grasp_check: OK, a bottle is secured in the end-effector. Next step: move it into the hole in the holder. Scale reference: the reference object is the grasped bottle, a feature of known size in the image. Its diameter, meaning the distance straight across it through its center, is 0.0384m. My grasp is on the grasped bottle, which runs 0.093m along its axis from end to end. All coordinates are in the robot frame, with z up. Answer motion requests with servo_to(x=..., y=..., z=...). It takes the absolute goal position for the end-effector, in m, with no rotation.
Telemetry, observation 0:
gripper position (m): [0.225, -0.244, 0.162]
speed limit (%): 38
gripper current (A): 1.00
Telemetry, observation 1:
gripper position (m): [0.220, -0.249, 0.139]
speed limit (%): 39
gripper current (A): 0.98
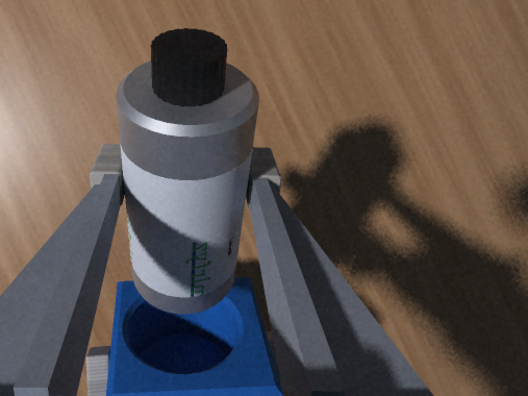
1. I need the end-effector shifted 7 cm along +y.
servo_to(x=0.220, y=-0.179, z=0.139)
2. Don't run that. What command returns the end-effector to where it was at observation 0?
servo_to(x=0.225, y=-0.244, z=0.162)
